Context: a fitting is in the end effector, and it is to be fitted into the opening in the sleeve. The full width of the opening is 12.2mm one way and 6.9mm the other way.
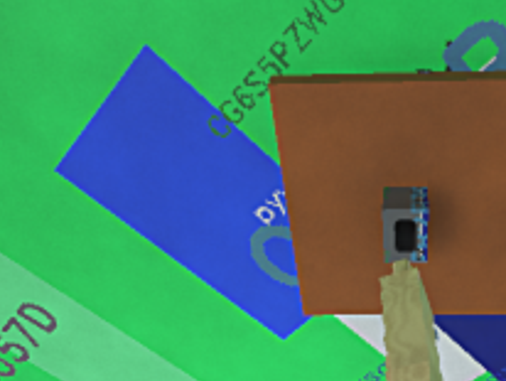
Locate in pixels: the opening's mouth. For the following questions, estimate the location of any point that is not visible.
[405, 236]
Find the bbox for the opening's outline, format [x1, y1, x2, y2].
[395, 220, 415, 252]
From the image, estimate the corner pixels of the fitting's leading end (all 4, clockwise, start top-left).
[391, 262], [407, 257], [416, 284], [401, 288]
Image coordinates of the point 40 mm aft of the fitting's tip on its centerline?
[414, 360]
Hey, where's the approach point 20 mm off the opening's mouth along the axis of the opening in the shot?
[404, 270]
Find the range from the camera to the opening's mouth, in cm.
23.8 cm
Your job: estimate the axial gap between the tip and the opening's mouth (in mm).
28.8 mm
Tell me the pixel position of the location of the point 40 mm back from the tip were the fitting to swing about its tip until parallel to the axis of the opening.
[402, 360]
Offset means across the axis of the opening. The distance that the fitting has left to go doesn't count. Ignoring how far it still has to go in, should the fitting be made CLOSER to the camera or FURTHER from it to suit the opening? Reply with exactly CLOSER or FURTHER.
FURTHER
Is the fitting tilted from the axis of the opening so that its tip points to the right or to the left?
left
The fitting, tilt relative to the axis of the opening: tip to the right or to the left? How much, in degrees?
left, 5°
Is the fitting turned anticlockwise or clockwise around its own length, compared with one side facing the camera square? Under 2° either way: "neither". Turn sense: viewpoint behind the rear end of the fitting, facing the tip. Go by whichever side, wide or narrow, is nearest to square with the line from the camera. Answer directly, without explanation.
anticlockwise
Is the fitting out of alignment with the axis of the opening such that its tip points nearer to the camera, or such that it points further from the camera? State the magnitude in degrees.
0°
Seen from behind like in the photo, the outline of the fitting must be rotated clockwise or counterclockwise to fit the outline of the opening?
clockwise
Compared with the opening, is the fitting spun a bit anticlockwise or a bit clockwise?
anticlockwise
